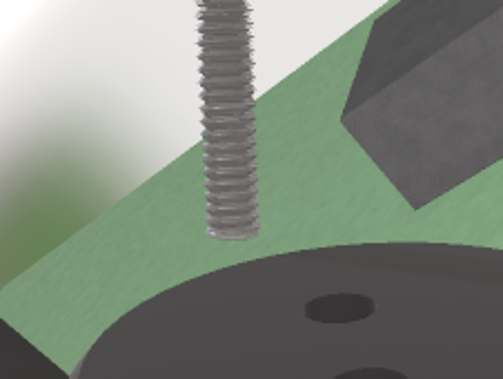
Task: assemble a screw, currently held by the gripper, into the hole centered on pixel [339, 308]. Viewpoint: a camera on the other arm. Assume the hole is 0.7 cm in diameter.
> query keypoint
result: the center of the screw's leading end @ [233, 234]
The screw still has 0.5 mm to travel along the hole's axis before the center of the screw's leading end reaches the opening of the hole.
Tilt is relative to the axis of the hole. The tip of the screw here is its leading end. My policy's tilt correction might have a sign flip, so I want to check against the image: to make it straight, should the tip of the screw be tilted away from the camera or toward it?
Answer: The tip should be tilted away from the camera.

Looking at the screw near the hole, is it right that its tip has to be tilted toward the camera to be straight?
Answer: No

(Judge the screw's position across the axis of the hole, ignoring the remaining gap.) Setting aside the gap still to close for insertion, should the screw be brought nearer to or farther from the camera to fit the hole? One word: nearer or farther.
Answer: nearer

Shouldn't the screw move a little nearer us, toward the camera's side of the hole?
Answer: Yes

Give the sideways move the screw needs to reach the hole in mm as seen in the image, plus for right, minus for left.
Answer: +9.8 mm

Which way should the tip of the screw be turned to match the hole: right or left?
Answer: Right
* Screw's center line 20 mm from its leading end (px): [225, 32]
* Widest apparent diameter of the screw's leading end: 54 px
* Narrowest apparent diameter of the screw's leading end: 13 px
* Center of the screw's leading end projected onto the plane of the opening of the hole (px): [233, 238]
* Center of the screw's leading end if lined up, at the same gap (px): [339, 303]
